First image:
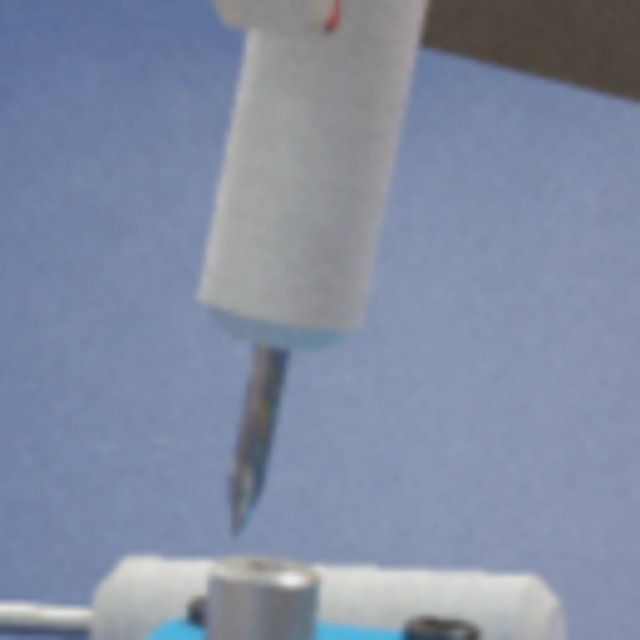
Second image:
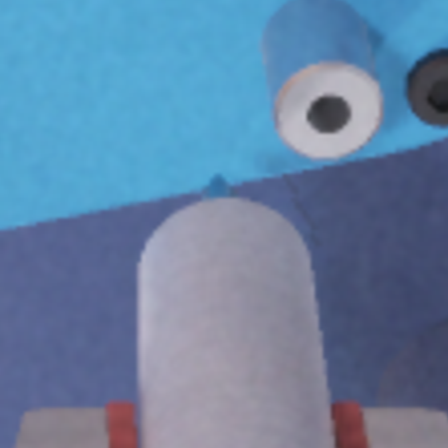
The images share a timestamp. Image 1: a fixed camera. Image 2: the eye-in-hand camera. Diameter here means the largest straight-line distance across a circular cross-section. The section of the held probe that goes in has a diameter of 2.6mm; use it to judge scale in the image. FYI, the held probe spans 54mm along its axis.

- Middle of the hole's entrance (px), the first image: [265, 566]
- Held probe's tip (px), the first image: [235, 538]
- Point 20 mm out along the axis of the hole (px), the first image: [290, 277]
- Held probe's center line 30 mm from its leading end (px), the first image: [317, 117]
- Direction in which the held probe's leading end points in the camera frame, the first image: [-0.18, 0.95, 0.26]
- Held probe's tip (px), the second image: [217, 175]
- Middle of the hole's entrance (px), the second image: [329, 114]
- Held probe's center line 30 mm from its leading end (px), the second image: [231, 375]
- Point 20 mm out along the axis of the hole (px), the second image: [360, 264]
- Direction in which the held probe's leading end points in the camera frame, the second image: [0.04, -0.51, 0.86]
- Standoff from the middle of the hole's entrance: 0.2 mm
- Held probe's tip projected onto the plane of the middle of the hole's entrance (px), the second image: [217, 174]
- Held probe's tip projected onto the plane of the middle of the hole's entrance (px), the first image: [235, 541]
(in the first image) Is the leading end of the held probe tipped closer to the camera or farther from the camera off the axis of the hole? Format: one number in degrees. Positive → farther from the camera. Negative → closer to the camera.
-0.7
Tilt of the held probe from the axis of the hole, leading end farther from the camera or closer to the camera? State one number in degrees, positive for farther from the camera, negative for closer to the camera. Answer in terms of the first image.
-0.7
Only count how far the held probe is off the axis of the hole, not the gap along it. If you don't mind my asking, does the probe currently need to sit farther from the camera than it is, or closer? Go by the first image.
closer
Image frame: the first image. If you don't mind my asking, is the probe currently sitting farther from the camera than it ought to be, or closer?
farther
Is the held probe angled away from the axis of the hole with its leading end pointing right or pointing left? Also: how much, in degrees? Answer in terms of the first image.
Left, 6.2°
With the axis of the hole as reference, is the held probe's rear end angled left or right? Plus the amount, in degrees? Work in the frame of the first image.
Right, 6.2°
